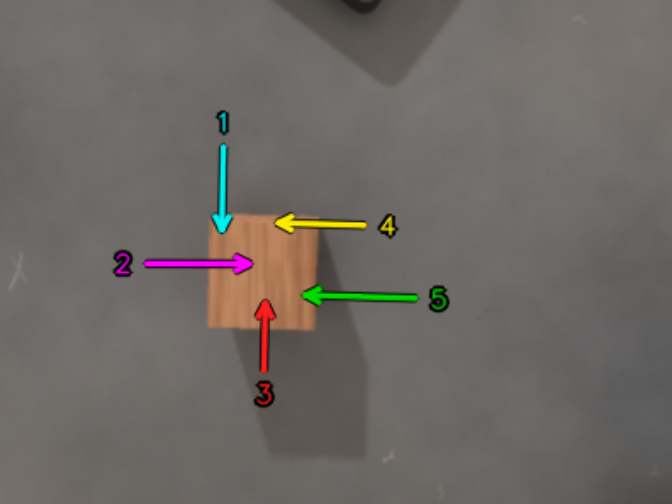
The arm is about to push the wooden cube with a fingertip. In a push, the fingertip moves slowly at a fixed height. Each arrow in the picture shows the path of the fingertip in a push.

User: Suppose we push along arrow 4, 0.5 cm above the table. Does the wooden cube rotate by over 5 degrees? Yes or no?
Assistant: Yes
